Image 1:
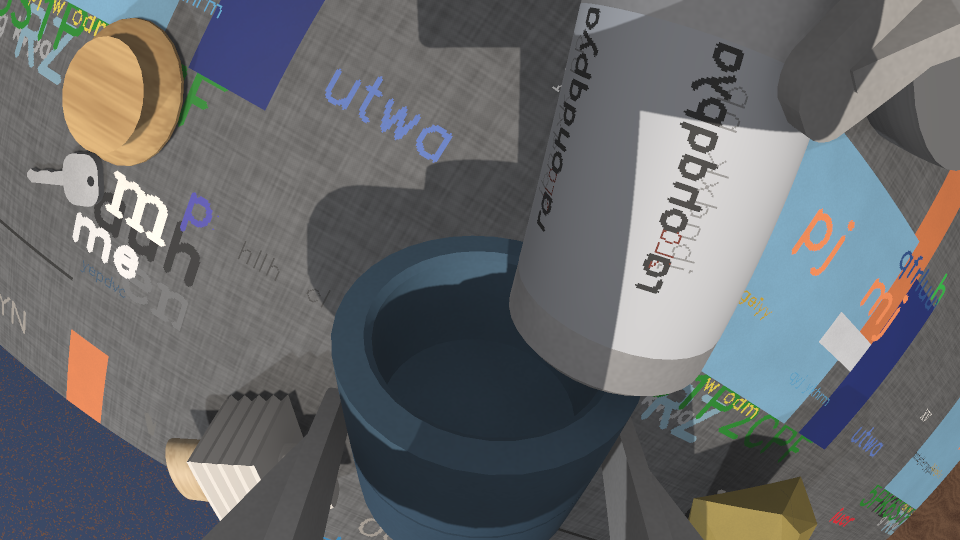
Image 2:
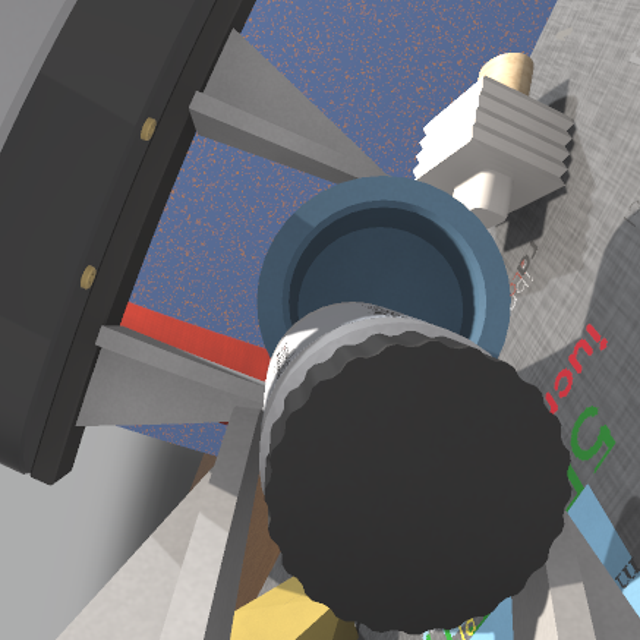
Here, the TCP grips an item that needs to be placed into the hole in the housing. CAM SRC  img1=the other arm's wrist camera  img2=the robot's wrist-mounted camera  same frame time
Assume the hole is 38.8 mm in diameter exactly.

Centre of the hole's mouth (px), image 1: x=492, y=329
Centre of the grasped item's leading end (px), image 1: x=606, y=330
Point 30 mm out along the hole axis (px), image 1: x=519, y=161
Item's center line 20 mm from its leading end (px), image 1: x=648, y=220
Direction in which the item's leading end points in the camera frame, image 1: [-0.18, 0.84, 0.51]
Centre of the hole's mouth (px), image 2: x=384, y=300
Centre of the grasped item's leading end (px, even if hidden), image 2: x=351, y=386
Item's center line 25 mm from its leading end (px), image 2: x=367, y=411
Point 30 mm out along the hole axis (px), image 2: x=392, y=285
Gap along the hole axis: 2.5 mm
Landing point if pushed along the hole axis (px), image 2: x=351, y=385
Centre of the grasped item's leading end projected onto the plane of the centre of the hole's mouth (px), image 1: x=602, y=341
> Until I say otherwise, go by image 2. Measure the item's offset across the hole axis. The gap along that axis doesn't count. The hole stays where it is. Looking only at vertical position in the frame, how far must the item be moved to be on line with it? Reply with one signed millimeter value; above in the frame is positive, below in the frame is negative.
+17.1 mm
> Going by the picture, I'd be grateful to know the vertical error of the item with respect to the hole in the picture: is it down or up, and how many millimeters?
Down, 17.1 mm
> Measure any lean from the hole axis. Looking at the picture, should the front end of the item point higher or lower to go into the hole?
lower
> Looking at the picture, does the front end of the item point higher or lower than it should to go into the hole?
higher
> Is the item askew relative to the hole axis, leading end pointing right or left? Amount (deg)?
6° left
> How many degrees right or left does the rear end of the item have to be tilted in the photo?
6° left.
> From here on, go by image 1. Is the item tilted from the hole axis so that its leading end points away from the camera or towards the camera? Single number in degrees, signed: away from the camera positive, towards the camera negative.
-9
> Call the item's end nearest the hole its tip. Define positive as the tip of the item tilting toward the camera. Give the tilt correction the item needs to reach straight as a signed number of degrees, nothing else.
-9
